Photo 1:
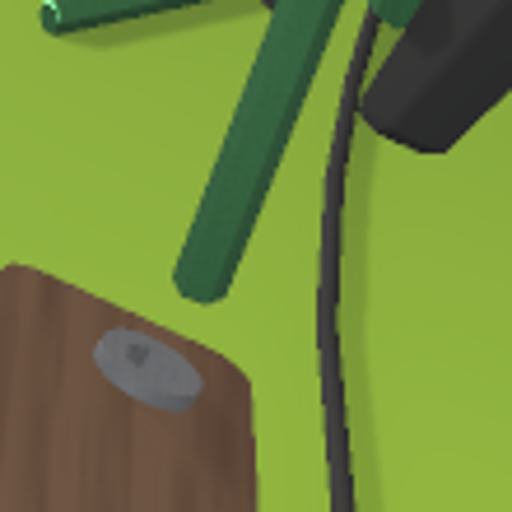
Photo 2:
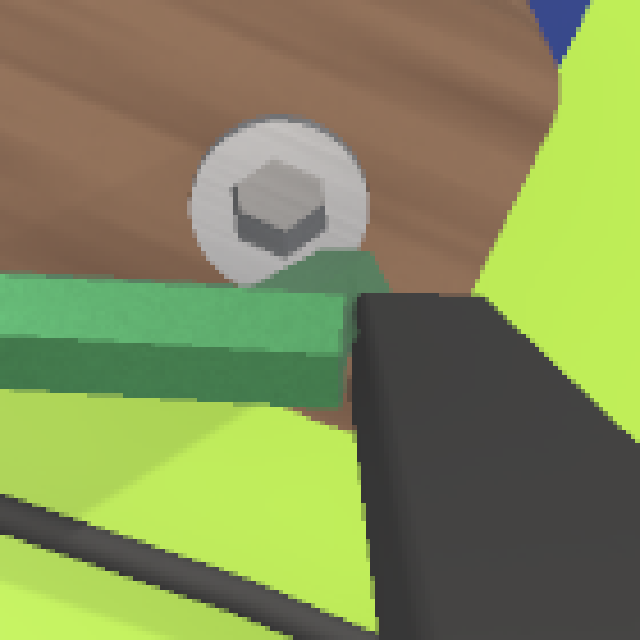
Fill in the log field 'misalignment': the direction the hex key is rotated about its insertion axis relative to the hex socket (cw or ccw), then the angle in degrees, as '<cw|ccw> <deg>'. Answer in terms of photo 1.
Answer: ccw 21
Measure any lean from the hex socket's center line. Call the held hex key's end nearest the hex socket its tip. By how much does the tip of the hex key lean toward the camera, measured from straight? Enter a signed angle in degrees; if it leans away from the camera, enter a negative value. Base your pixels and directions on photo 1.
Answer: -11°
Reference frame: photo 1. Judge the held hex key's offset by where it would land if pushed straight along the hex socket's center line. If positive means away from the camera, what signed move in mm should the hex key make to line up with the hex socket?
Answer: -5.1 mm
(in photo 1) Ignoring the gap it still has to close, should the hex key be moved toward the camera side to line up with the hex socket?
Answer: Yes
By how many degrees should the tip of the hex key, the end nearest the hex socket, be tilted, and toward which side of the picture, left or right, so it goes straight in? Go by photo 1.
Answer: 7° to the left
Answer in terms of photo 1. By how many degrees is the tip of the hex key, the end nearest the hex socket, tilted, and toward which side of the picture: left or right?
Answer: 7° to the right
